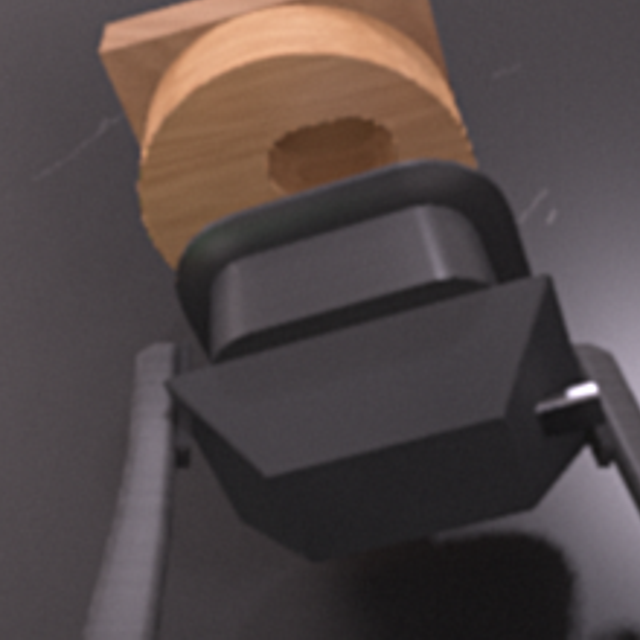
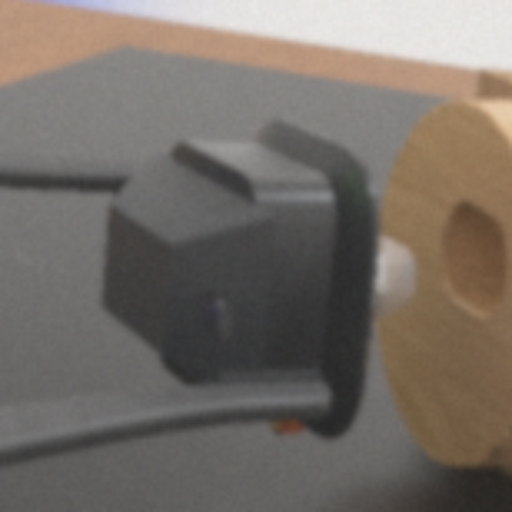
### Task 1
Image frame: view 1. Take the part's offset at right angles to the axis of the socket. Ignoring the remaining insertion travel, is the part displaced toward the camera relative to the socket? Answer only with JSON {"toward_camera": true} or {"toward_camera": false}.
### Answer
{"toward_camera": false}
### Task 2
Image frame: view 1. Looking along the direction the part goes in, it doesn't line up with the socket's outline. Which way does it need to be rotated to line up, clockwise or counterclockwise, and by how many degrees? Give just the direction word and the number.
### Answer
clockwise 3
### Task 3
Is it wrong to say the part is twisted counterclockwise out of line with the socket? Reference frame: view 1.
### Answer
No
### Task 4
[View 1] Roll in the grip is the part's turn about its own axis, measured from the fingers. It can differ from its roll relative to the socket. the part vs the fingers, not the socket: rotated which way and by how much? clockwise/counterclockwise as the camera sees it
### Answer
counterclockwise, 21°
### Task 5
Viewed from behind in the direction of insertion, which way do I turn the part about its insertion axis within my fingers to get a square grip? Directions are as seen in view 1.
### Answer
Clockwise
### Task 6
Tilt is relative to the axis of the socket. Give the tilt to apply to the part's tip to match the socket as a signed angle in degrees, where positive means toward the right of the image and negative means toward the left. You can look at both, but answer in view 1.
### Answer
+2°
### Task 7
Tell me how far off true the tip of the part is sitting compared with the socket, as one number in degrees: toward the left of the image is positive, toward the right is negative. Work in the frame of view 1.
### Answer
2°
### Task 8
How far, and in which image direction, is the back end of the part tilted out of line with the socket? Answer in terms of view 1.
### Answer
2° to the right
